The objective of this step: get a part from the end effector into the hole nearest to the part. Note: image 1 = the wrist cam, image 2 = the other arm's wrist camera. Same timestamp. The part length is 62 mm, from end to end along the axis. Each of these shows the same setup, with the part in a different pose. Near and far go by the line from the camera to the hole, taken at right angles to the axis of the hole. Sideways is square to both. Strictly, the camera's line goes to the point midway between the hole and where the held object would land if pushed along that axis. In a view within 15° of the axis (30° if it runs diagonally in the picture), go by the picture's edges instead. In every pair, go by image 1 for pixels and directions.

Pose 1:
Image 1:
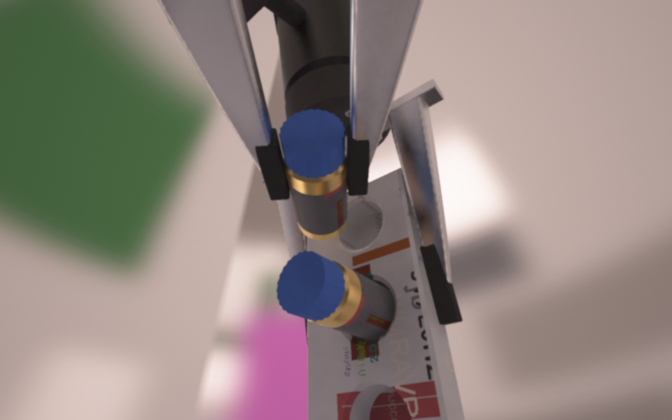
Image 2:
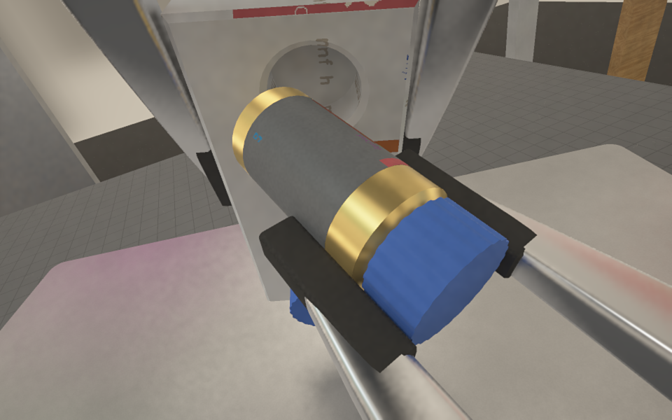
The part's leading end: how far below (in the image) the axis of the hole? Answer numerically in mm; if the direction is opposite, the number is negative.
8.7

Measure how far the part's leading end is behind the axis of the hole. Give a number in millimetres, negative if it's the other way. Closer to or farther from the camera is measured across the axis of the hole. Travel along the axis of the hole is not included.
7.3

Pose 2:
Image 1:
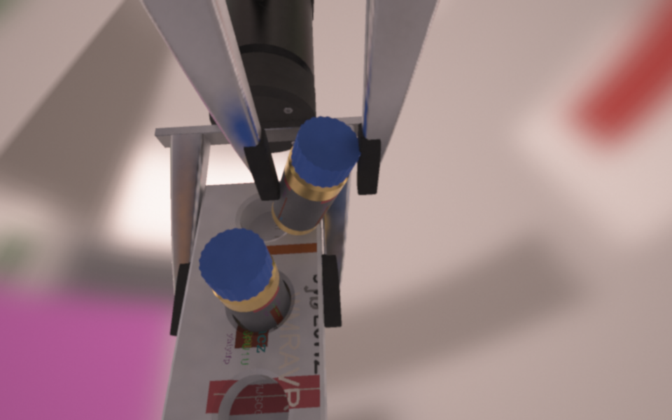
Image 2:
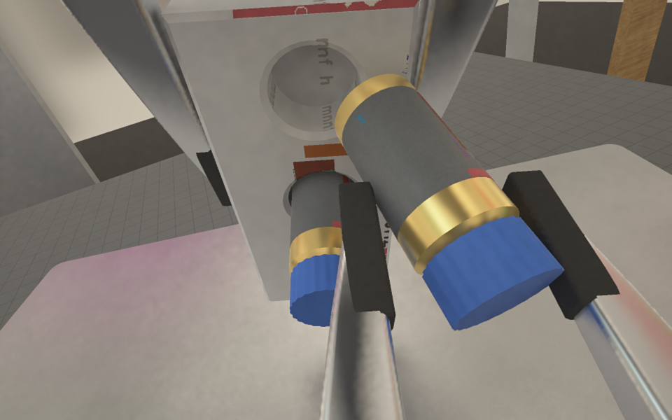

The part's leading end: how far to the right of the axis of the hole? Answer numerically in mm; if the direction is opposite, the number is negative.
15.0

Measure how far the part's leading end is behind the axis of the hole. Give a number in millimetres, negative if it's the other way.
-7.2

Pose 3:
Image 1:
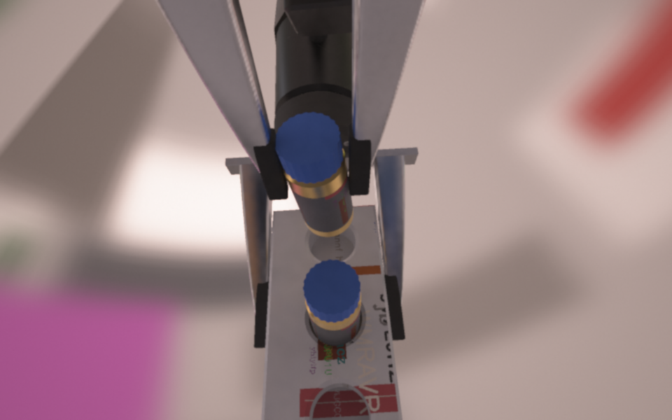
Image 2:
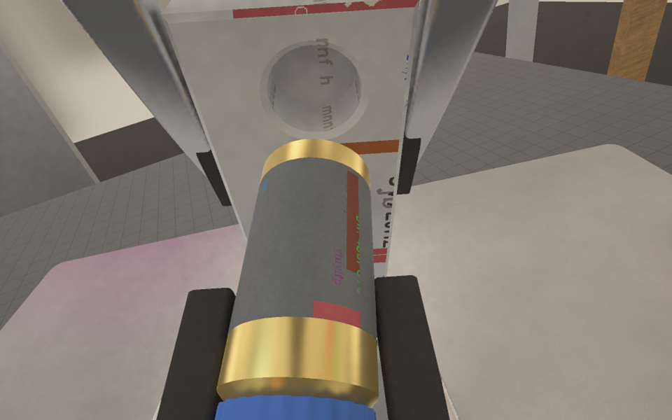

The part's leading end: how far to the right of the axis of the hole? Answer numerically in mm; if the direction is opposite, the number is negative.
-0.2

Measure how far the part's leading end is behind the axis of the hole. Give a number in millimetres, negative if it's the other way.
-2.5
